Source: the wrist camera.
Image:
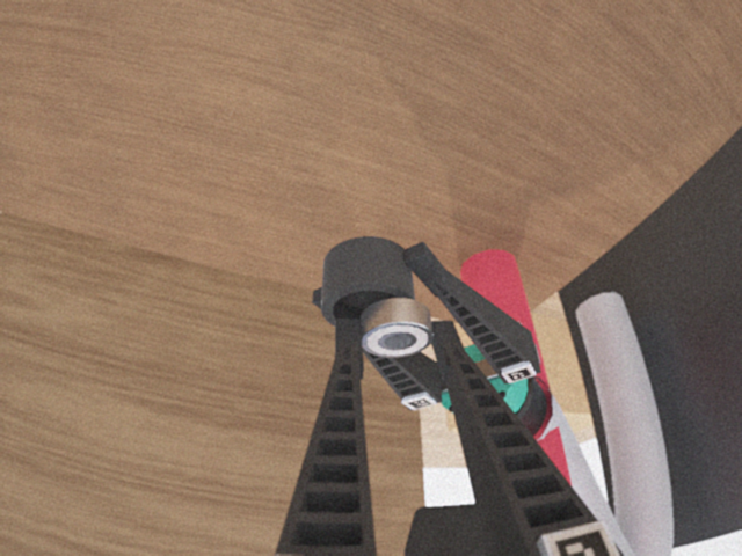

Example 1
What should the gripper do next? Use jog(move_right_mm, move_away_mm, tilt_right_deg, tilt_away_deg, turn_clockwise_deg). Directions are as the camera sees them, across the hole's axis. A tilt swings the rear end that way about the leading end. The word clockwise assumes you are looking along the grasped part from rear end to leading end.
jog(-10.6, -1.3, 0, 0, 0)

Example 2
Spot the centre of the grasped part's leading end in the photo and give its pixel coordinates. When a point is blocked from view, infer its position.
(395, 318)

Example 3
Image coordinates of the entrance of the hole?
(368, 311)

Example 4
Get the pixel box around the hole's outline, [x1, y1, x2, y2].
[332, 290, 404, 329]

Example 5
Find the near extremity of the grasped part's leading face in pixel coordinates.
(395, 298)

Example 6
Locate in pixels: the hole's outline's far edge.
(370, 329)

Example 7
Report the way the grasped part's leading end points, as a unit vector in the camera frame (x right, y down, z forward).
[-0.03, -0.79, 0.61]

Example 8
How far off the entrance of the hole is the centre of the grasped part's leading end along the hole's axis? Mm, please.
3.1 mm

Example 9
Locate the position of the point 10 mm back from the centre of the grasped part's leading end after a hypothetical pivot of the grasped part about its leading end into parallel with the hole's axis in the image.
(397, 339)

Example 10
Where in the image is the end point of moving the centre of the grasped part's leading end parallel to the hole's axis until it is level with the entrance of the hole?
(395, 311)
